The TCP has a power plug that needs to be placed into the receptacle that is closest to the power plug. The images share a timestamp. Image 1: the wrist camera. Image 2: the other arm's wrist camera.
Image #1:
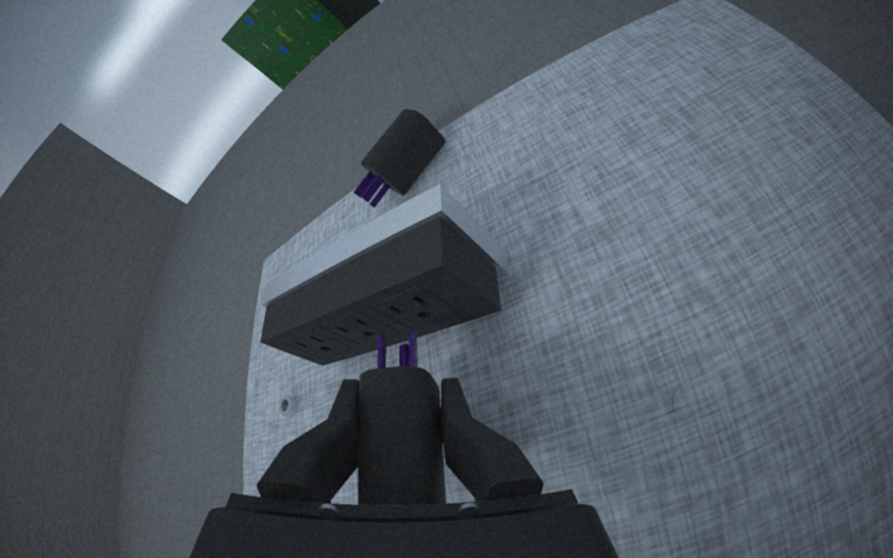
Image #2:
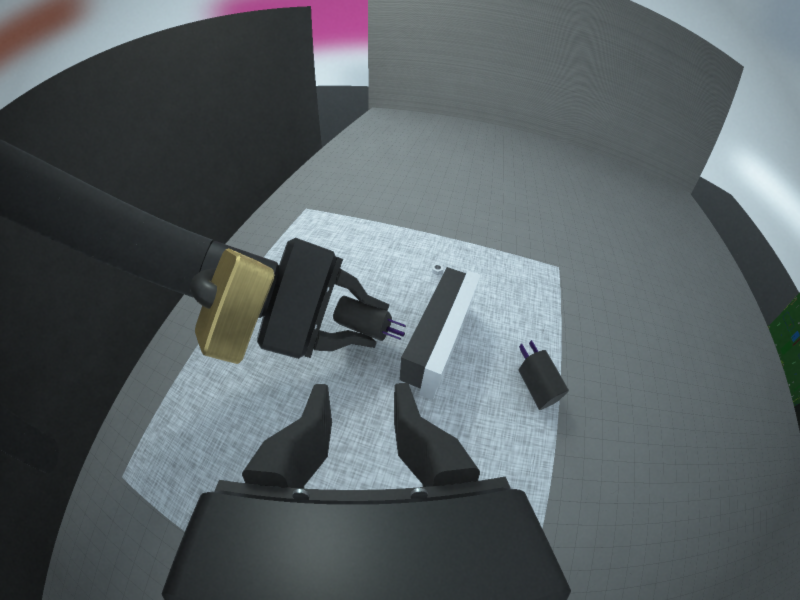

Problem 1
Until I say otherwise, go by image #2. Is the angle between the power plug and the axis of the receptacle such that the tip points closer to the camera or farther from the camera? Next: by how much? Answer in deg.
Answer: 2° farther

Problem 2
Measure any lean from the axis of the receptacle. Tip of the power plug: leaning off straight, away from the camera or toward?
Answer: Away

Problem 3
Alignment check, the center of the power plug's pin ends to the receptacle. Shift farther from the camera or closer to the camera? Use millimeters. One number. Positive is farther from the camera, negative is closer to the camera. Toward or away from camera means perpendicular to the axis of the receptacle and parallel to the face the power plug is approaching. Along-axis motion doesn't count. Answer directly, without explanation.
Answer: -3

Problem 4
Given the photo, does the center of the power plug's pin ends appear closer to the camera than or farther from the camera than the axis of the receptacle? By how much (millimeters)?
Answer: 3 mm farther

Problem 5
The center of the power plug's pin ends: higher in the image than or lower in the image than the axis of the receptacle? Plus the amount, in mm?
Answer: 6 mm higher

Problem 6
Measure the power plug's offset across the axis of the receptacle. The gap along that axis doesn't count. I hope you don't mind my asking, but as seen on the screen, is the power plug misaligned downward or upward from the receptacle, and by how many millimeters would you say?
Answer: Upward, 6 mm

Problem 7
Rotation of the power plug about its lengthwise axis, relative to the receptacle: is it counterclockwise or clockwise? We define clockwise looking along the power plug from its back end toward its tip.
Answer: clockwise

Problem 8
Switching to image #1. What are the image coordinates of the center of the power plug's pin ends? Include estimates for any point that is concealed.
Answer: (401, 339)

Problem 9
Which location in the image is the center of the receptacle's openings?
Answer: (415, 309)

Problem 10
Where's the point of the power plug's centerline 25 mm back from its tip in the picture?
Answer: (401, 398)

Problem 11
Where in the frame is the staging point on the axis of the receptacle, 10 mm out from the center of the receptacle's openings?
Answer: (415, 332)

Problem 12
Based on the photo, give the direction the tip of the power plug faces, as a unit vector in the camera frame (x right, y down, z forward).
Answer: [-0.06, -0.83, 0.56]

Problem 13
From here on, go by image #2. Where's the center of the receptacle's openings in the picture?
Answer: (412, 344)

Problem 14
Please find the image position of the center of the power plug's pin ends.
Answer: (403, 333)

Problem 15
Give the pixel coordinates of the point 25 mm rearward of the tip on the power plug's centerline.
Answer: (379, 324)

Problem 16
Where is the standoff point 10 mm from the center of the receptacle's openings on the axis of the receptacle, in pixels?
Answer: (402, 340)

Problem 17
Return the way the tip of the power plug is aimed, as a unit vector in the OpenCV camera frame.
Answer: [0.92, 0.33, -0.20]

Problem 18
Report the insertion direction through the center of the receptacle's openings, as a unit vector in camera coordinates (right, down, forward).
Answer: [0.91, 0.33, -0.24]

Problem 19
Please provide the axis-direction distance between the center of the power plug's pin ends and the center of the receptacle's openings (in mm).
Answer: 12

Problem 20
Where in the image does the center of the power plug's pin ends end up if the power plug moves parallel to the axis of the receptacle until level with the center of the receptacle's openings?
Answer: (415, 338)

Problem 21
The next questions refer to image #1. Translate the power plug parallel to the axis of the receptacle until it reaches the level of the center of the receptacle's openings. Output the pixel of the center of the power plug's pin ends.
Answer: (401, 313)
